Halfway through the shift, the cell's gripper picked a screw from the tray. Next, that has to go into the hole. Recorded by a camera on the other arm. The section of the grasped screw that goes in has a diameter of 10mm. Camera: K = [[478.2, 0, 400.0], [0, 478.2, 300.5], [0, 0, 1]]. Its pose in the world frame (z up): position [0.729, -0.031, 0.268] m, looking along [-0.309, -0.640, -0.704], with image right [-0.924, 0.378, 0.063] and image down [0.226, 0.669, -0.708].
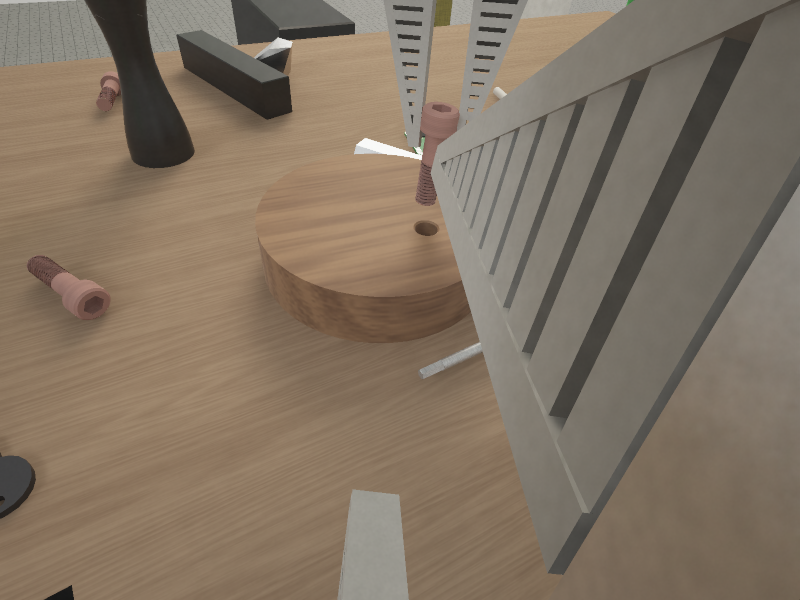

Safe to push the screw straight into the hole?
No. Swing the screw's top 3 degrees left and 2 degrees towards the camera, pivoting on its tip. Shift the screw 2.1 mm right and 8.5 mm towards the camera. Then slide it straight in.
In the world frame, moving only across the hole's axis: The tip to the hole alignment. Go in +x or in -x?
+x
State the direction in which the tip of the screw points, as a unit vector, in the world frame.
[0.07, 0.01, -1.00]
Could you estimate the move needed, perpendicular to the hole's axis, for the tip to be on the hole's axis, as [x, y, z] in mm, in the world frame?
[2.2, 8.5, 0.0]
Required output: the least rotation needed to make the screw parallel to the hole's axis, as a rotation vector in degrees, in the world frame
[0, 4, 0]
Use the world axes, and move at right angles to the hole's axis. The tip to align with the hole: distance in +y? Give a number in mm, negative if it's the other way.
+8.5
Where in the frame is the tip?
(425,200)
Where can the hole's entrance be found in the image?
(426,227)
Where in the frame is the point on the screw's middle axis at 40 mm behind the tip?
(440,116)
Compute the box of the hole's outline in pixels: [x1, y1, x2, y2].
[415, 221, 437, 234]
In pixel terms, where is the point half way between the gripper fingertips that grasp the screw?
(437,148)
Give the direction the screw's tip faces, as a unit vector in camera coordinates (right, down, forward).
[-0.12, 0.73, 0.68]
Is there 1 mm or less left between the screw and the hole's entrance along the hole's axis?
no
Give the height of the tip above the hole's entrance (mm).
9.2 mm
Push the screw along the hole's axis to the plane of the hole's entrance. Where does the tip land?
(423,217)
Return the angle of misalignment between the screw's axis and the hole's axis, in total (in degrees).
4 degrees
